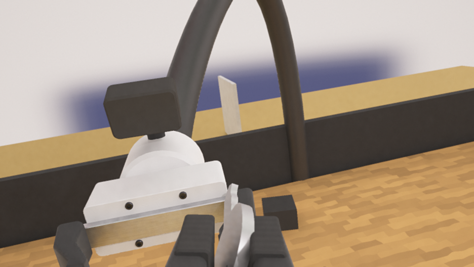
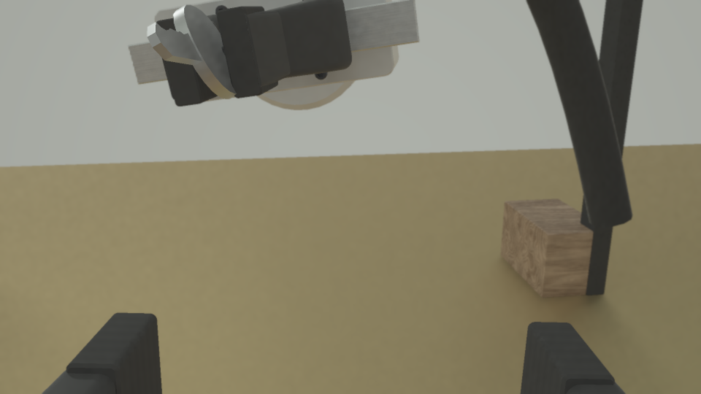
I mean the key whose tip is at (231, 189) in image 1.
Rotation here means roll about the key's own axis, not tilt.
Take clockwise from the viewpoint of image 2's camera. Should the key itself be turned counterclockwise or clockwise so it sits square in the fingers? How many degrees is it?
Clockwise, 18.7 degrees

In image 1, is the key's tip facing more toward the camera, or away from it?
Away

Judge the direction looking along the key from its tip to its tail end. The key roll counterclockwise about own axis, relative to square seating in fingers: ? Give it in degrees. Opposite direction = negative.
18.7
